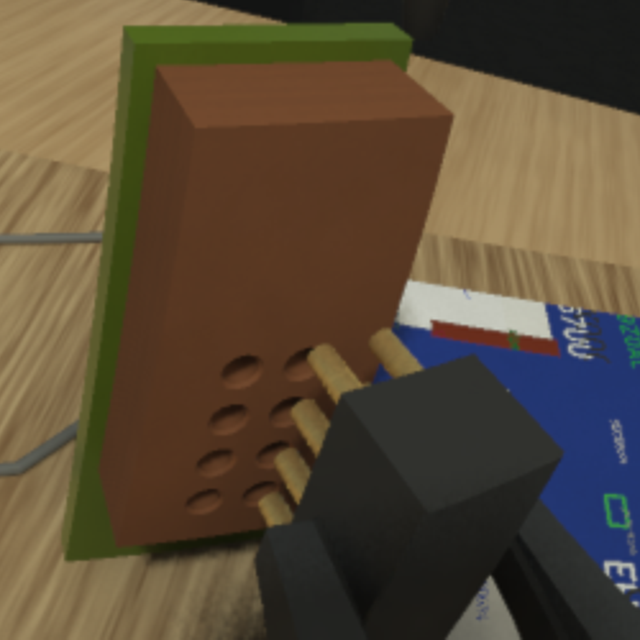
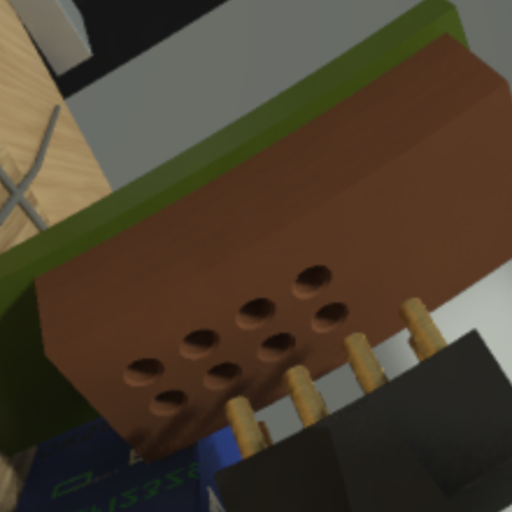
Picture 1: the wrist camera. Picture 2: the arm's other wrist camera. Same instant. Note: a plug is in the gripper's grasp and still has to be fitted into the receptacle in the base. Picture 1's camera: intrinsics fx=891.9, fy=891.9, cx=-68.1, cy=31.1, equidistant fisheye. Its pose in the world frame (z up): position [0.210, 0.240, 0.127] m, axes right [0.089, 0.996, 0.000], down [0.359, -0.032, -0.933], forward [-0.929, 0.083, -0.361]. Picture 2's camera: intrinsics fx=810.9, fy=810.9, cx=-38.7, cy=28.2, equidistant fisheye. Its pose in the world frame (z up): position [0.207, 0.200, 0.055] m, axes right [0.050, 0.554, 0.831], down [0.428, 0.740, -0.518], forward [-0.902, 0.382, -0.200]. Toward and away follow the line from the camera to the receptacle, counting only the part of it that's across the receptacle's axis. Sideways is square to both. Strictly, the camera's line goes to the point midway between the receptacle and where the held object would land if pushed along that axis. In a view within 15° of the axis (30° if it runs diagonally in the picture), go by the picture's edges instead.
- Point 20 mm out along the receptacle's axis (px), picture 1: [303, 562]
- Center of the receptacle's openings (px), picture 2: [238, 346]
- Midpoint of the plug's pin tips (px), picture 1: [323, 426]

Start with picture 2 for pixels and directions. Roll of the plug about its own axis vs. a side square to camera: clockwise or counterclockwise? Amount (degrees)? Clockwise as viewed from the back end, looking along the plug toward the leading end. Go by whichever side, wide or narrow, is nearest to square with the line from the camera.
Counterclockwise, 1 deg
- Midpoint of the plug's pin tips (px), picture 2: [330, 371]
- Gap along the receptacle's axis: 0.75 cm
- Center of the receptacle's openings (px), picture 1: [252, 438]
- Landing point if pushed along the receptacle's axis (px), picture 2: [310, 331]

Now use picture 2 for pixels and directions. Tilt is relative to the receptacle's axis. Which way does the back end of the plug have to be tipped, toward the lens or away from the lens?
Toward the lens

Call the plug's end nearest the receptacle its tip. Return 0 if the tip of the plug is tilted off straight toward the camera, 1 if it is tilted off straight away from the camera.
0
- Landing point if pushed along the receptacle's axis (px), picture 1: [301, 383]
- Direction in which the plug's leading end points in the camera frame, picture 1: [-0.16, -0.35, 0.92]
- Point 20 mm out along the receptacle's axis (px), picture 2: [285, 466]

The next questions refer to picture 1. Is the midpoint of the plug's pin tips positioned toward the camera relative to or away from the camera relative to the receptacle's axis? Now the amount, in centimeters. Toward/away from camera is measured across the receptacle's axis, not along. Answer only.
Toward, 0.56 cm
